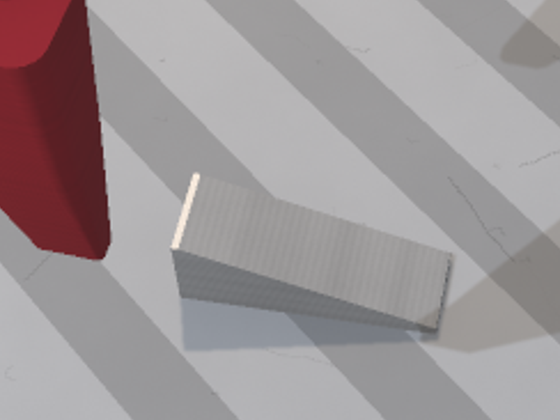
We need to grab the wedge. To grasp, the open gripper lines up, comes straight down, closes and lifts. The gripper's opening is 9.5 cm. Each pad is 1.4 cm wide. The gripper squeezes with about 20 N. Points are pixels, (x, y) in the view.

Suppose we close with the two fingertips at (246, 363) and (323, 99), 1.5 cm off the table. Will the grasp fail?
No.
